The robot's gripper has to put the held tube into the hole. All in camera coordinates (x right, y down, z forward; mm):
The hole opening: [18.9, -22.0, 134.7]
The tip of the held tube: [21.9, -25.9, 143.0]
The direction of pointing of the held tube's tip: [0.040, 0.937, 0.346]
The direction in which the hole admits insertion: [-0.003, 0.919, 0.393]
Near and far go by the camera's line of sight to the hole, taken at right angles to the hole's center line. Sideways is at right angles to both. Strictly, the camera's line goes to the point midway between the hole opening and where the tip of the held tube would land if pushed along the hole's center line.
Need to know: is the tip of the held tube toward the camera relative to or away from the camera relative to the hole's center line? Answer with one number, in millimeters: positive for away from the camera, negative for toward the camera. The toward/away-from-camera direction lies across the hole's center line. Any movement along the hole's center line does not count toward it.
9.6
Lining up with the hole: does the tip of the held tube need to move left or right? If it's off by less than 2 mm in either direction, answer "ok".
ok
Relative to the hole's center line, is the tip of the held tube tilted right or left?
Right
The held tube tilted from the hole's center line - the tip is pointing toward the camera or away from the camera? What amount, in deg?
Toward, 3 degrees
